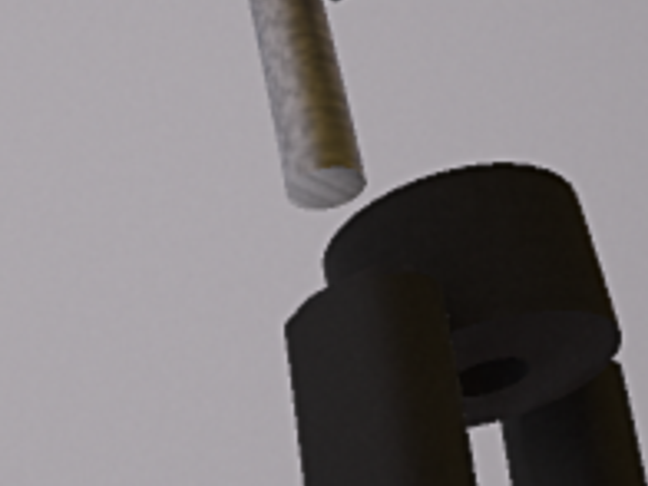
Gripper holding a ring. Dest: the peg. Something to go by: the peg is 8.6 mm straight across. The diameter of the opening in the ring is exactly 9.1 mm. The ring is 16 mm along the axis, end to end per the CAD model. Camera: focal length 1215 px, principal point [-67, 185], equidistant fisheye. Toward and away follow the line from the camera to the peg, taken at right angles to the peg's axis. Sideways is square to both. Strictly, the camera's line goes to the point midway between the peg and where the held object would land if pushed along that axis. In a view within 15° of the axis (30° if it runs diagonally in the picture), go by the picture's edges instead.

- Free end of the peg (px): [326, 189]
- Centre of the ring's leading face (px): [451, 237]
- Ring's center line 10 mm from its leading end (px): [474, 323]
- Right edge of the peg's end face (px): [366, 180]
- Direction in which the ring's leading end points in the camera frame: [-0.03, -0.83, 0.55]
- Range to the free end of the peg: 12.9 cm
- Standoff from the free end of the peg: 6.8 mm
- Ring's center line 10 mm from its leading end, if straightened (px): [471, 325]
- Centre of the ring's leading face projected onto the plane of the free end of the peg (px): [437, 181]

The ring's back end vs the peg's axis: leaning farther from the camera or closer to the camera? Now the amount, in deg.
1 degree closer

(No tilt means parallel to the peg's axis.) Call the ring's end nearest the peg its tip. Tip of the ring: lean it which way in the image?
Right

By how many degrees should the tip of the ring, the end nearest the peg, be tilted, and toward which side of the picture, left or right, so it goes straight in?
2° to the right
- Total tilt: 2 degrees
